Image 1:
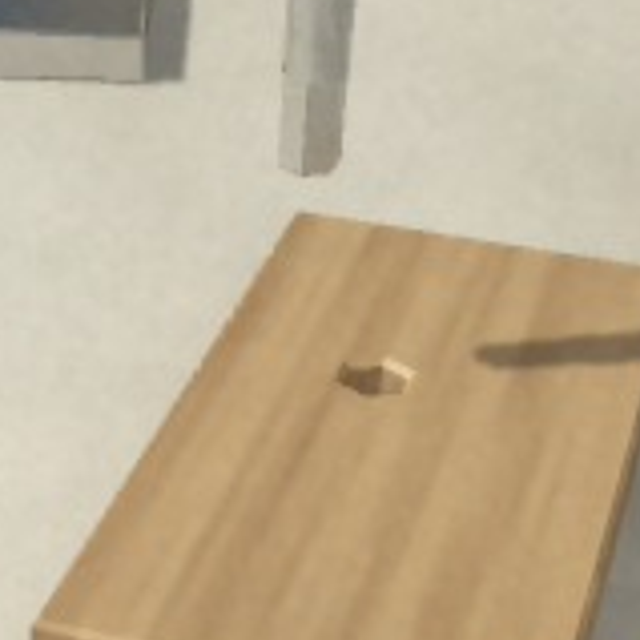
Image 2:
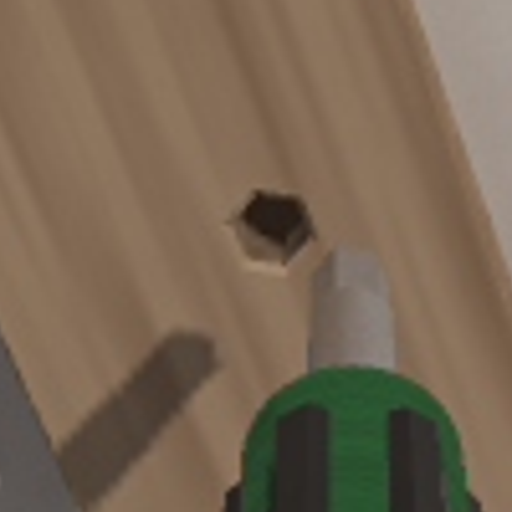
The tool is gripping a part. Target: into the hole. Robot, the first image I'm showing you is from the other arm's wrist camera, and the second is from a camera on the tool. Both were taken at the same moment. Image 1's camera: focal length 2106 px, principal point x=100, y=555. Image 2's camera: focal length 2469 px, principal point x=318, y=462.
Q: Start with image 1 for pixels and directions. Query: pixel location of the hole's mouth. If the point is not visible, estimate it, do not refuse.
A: x=375, y=376
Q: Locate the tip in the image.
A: x=309, y=165
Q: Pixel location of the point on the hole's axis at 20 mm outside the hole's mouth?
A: x=392, y=205
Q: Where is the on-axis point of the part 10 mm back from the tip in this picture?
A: x=315, y=71
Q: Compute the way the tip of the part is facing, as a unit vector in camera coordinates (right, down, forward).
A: [-0.01, 0.82, 0.57]
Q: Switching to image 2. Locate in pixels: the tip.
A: x=349, y=279
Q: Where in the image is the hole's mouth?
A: x=270, y=233
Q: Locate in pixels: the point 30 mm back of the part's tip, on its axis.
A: x=351, y=432
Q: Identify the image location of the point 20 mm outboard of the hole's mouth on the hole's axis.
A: x=265, y=315
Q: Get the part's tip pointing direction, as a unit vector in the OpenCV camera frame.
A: [0.01, -0.44, 0.90]
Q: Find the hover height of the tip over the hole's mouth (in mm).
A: 23.9 mm
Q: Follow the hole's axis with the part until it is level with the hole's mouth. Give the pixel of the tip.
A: x=348, y=183
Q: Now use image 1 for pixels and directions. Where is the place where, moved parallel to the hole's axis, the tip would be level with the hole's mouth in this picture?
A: x=293, y=371
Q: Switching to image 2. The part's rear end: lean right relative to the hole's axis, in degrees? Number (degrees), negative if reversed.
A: 0.0
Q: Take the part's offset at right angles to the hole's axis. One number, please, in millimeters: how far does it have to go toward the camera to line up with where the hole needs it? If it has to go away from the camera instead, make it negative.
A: -5.1 mm
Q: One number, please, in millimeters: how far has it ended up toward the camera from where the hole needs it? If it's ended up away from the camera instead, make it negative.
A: +5.1 mm
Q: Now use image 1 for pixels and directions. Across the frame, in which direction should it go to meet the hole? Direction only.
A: right
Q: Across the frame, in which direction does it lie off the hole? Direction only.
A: left
